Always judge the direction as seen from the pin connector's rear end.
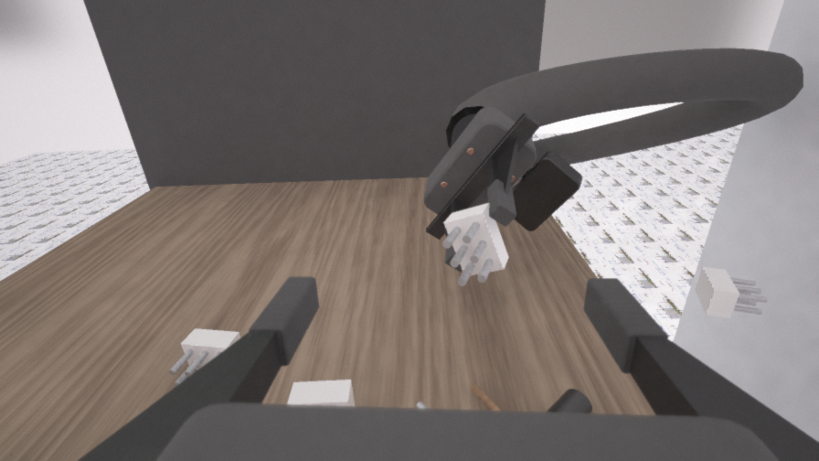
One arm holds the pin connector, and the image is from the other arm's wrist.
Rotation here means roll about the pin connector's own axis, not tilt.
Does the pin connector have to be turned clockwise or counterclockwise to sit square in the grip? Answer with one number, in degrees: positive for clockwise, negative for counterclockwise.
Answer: 31
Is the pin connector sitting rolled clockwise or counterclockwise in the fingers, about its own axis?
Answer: counterclockwise
